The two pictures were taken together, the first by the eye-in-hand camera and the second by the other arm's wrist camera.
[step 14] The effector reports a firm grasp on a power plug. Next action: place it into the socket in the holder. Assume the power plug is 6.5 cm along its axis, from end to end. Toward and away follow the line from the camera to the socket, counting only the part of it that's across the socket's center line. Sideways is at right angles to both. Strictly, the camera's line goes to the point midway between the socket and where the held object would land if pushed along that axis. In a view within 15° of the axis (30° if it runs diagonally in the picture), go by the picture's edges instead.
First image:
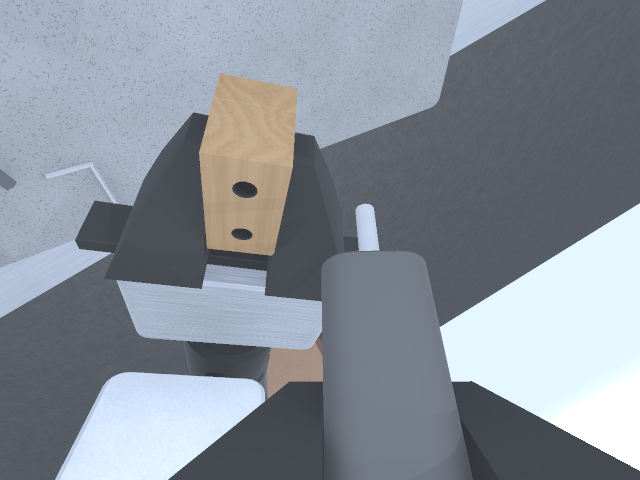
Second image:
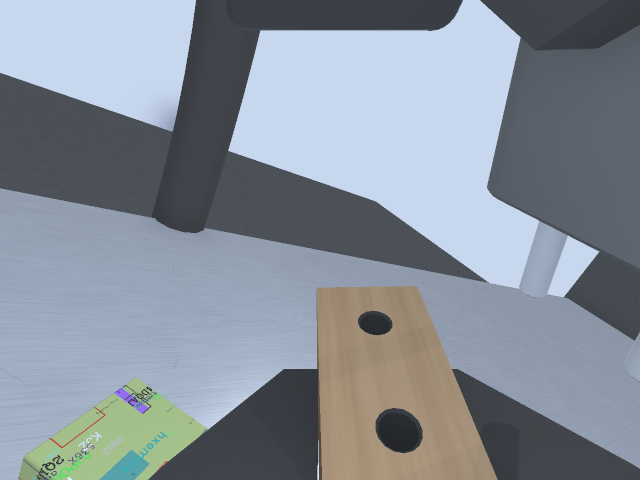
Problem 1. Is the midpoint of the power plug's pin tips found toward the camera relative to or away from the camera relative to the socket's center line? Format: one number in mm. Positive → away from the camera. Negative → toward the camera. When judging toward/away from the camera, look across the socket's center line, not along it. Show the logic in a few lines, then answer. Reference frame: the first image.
The first image: tip at (361, 232), socket at (243, 214)
The second image: tip at (579, 327), socket at (385, 367)
Let g be the gap along the axis, d the offset away from the first image's camera, and s the offset to the right in the first image
s ≈ 30.5 mm
In the first image it looks 0.1 mm out along the axis: 0.81 g + 0.58 d - 0.12 s = 0.1
In the second image it looks 11.6 mm out along the axis: 0.65 g - 0.69 d + 0.32 s = 11.6
Solving: g = 3.9 mm, d = 1.0 mm
=> +1.0

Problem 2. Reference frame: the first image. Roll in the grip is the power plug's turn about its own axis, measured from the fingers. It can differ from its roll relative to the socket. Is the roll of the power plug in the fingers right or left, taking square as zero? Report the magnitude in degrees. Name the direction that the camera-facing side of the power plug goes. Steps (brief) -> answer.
Across its tip, its midline runs from (353, 233) to (369, 232)
Square in the fingers, that would run from (353, 233) to (369, 232)
So it's rolled about 0°
=> 0°

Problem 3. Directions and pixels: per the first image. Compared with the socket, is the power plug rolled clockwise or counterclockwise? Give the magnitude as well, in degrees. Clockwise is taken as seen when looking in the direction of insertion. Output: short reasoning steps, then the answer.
Across its tip, its midline runs from (353, 233) to (369, 232)
Matched to the socket, that would run from (353, 231) to (369, 233)
So it's rolled about 14° counterclockwise
=> counterclockwise, 14°

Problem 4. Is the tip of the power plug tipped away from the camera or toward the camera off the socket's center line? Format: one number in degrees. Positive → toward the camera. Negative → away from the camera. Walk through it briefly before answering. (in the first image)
If it were straight, the power plug would be seen about 56° from end-on
It's seen about 53° from end-on
Its tail end leans 56 - 53 = 3° toward the camera, so its tip points away from the camera
=> -3

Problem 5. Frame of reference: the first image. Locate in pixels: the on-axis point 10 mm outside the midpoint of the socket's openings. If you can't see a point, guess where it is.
(238, 247)

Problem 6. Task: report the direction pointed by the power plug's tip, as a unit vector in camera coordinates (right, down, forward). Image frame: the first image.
[-0.01, -0.81, 0.59]

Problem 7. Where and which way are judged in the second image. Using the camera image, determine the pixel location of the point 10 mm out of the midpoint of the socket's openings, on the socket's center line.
(392, 317)

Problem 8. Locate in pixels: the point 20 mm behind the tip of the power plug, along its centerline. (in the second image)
(631, 206)

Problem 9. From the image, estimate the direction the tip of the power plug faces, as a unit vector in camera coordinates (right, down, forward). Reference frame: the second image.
[0.00, 0.89, 0.46]

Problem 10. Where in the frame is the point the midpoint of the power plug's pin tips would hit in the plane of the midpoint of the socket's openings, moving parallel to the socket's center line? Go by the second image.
(570, 345)

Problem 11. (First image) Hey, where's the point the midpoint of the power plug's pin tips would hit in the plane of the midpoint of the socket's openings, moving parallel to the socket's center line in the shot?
(360, 220)

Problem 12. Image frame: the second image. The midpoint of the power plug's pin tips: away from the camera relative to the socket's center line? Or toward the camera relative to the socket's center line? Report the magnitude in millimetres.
away, 20.0 mm
